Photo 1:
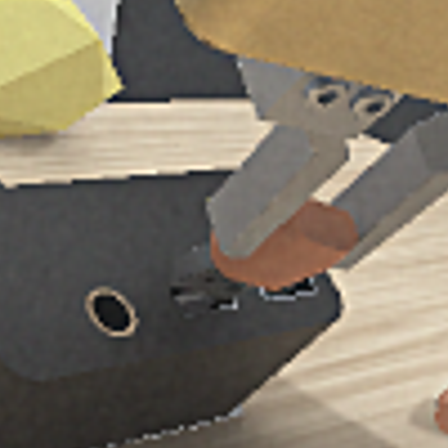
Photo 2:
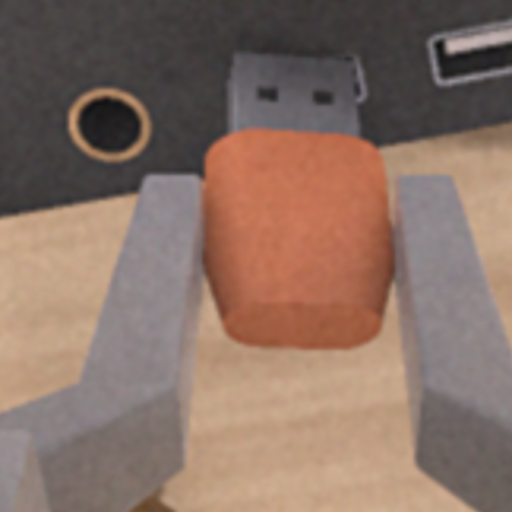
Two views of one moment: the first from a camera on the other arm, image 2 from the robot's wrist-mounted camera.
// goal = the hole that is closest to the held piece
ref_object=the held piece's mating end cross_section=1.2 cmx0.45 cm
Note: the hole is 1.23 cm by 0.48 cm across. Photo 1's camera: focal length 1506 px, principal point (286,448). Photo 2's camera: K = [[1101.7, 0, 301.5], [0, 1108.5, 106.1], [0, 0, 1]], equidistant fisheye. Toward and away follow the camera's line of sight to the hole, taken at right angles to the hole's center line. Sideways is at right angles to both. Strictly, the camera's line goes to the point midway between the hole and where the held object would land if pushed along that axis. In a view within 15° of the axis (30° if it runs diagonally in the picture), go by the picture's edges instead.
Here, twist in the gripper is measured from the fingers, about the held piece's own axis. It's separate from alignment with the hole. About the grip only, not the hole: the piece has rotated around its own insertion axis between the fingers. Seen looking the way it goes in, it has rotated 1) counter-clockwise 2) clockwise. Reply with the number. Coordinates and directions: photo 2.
2
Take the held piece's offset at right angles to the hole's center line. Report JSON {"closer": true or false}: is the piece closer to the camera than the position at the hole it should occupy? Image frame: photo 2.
{"closer": true}
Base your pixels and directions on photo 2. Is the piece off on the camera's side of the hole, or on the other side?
the camera's side
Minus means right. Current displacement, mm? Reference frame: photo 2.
0.8 mm
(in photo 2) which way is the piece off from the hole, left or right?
left
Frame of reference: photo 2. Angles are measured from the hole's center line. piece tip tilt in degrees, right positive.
-2
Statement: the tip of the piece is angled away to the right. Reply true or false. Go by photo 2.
false
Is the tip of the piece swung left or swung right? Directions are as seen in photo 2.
It's swung left.
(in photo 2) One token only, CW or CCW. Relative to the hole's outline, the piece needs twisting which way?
CCW
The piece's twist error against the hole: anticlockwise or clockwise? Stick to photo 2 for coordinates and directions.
The twist error is clockwise.
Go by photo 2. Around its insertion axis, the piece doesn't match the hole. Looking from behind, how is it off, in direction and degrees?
Clockwise by 20°
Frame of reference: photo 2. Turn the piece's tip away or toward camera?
away
